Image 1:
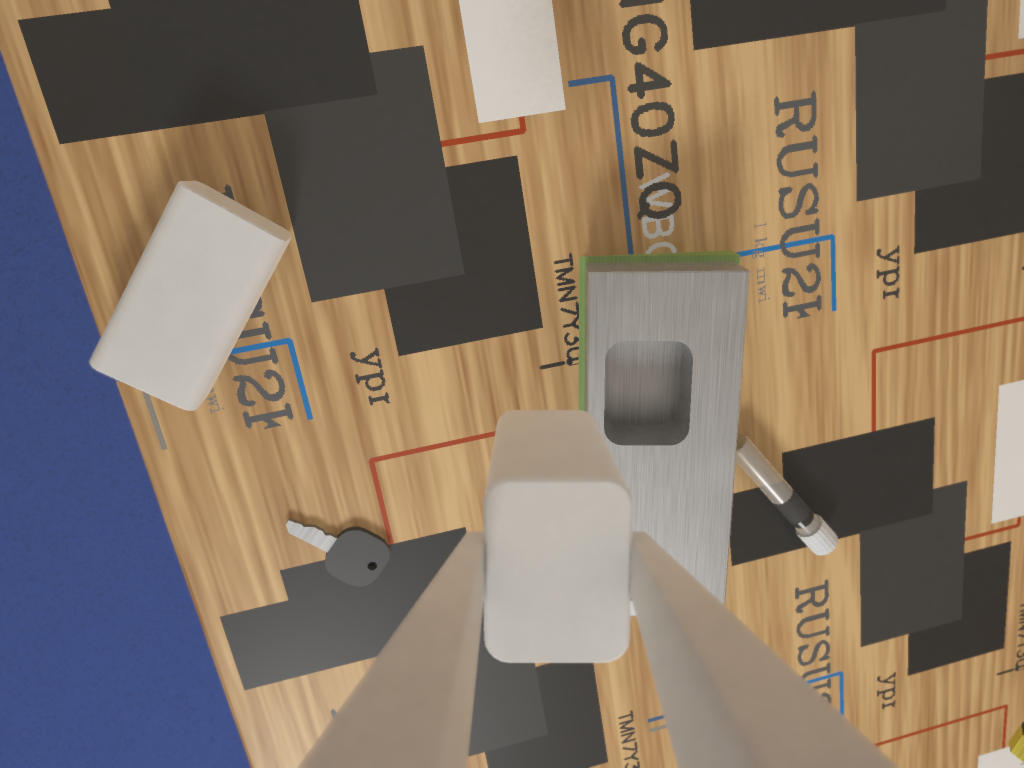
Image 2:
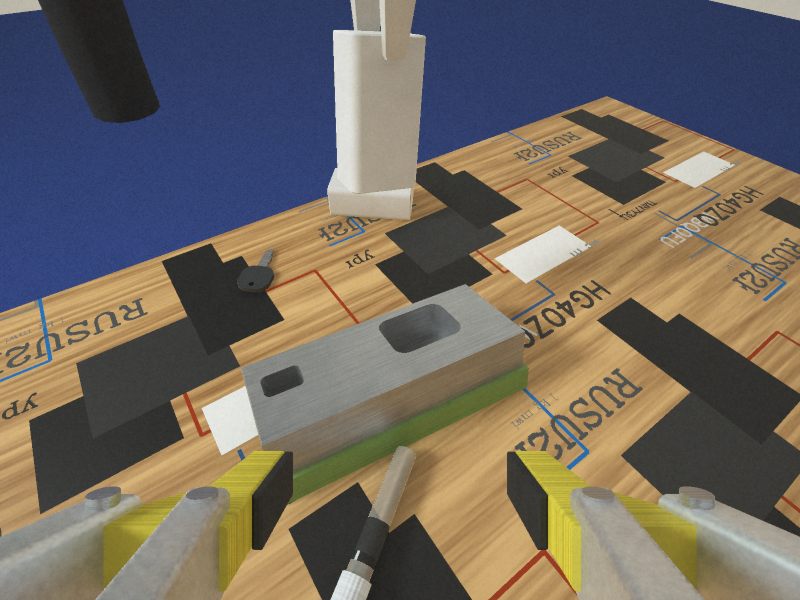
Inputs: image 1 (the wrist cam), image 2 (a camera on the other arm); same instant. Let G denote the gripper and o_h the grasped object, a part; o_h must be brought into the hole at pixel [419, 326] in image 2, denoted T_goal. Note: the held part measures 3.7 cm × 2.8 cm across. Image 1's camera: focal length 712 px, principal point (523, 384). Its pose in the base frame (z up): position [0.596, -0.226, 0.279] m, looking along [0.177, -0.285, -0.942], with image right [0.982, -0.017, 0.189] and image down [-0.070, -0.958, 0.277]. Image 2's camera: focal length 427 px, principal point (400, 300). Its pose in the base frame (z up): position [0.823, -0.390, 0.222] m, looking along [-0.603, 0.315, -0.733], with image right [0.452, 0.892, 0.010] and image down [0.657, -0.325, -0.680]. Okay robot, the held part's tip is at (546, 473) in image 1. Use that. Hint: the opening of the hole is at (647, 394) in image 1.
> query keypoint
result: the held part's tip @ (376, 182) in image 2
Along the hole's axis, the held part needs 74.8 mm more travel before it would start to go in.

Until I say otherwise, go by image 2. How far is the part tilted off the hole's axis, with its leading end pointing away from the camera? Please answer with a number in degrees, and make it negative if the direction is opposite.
0

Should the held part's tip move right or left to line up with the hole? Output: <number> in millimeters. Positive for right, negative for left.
14.5

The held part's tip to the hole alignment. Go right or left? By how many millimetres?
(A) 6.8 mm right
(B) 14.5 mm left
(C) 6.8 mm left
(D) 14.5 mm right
D

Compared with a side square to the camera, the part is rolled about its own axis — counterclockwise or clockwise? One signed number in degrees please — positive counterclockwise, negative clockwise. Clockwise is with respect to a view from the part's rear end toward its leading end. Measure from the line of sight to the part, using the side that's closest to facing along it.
23

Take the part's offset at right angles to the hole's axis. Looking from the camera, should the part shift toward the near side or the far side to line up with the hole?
Near side

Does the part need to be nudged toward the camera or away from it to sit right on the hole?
Toward it

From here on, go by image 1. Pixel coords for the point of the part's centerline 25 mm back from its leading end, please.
(549, 500)

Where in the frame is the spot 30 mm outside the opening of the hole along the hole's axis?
(657, 420)

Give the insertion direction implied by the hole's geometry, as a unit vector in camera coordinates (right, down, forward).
[0.06, -0.29, 0.96]

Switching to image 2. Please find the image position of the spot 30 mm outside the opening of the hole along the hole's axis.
(415, 282)

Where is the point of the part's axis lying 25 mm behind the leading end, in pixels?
(377, 134)

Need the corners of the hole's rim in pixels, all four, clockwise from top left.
(374, 324), (436, 301), (466, 329), (399, 356)

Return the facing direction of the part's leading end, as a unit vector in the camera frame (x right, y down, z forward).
[-0.05, 0.83, 0.56]

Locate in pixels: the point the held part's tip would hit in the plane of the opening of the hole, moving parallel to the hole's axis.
(391, 296)

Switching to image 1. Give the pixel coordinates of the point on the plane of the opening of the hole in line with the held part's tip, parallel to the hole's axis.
(550, 394)

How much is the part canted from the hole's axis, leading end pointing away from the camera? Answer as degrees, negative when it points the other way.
7

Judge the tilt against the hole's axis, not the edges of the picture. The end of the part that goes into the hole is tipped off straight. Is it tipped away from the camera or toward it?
away
